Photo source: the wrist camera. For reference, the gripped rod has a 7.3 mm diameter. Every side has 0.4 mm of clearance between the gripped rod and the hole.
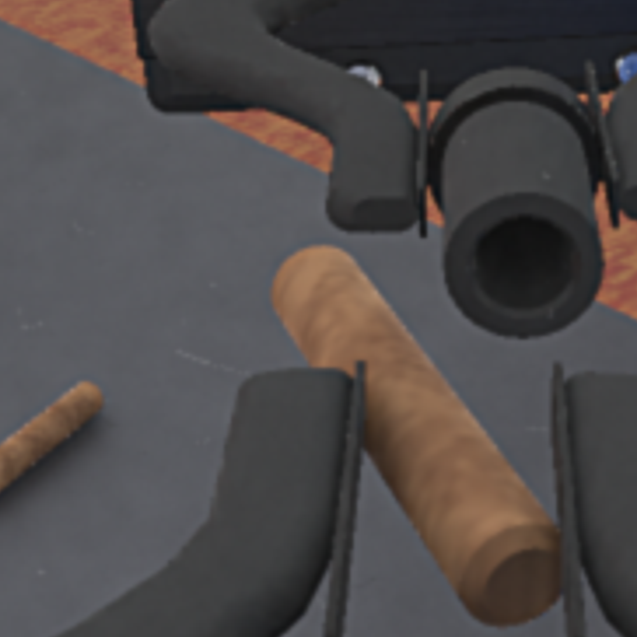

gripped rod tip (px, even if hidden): [312, 283]
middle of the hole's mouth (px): [524, 267]
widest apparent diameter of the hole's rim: 102 px
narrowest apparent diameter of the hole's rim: 92 px
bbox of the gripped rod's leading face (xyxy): [280, 253, 343, 312]
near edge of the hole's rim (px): [526, 220]
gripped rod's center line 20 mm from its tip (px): [396, 403]
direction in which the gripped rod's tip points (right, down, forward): [-0.33, -0.42, 0.84]
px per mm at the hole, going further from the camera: 11.6
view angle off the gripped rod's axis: 30.4 degrees
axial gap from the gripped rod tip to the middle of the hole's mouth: 0.13 cm
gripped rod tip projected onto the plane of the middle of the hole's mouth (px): [313, 276]
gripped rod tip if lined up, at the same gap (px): [524, 274]
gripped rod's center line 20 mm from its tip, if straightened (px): [294, 407]

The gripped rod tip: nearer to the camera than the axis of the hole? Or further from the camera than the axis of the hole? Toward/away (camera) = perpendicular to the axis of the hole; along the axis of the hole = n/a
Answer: further

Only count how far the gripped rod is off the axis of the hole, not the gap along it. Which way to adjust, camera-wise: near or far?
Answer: Near.

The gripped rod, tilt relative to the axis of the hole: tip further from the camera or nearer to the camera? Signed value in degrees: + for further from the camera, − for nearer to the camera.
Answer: -0.5

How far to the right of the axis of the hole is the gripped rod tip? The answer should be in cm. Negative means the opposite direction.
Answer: -1.65

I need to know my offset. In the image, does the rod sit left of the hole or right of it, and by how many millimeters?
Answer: Left of it, 16.5 mm

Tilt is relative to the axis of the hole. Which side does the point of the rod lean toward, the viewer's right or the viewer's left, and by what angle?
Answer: The viewer's left, 20.3°
